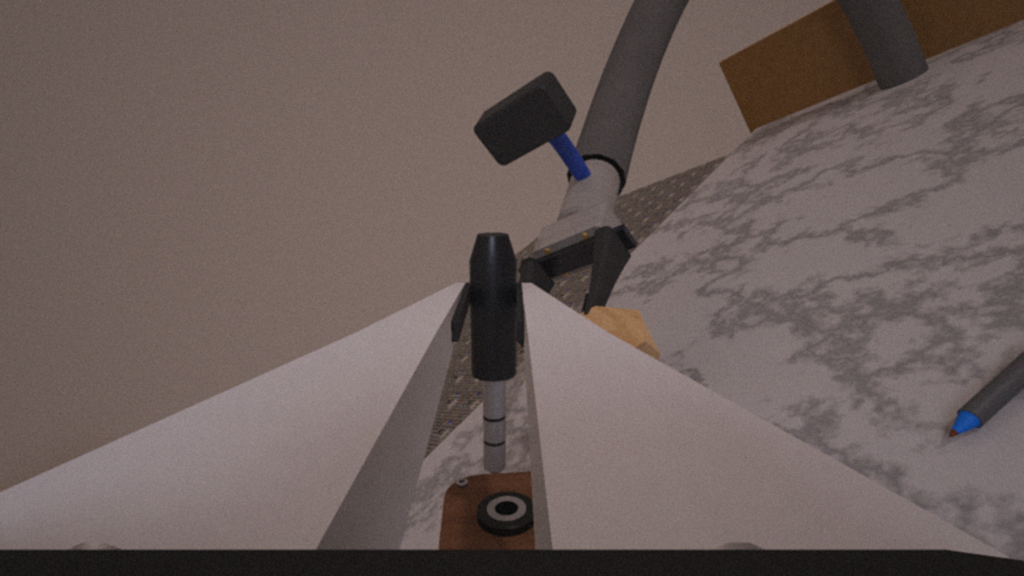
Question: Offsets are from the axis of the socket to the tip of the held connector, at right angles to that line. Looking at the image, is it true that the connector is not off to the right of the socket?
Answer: Yes

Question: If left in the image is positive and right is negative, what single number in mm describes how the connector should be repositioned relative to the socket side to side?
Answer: -3 mm

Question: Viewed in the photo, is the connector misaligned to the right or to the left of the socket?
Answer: Left
